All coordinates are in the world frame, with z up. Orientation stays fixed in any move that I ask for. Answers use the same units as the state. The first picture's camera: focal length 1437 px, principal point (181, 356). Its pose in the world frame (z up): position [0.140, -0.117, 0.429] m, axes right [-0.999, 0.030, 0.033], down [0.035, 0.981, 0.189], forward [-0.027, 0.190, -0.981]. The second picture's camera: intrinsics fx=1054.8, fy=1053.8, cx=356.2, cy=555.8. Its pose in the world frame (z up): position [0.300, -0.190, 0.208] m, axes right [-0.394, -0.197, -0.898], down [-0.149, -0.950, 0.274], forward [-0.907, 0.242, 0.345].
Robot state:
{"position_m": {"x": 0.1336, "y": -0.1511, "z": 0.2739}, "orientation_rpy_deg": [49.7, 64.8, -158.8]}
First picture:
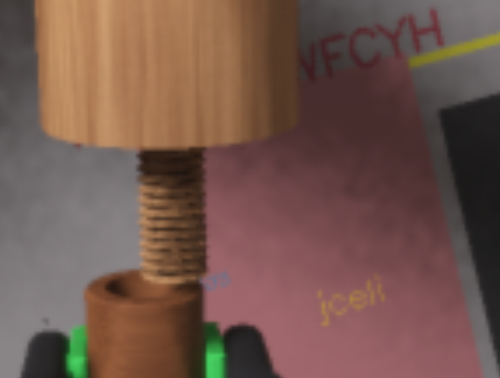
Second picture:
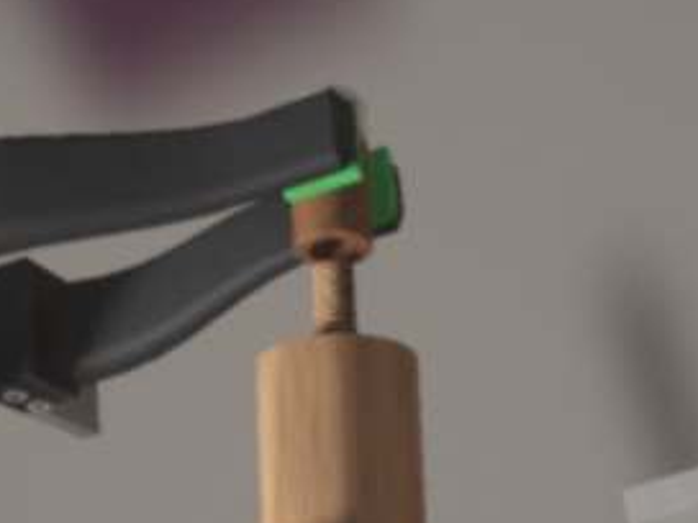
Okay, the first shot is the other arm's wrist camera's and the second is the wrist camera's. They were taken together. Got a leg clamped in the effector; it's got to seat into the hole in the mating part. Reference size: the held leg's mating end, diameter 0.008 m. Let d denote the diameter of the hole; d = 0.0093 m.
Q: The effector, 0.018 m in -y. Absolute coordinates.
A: {"x": 0.1336, "y": -0.1691, "z": 0.2739}
